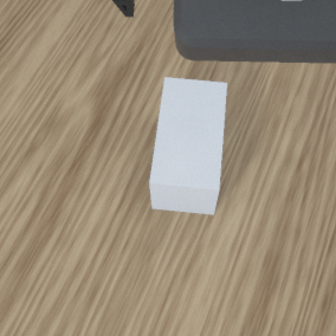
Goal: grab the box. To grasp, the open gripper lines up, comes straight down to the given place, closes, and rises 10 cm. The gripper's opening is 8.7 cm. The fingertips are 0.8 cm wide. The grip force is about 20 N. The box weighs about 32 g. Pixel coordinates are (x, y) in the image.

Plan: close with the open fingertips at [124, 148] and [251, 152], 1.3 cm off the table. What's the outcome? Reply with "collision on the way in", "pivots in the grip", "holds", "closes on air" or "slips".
holds
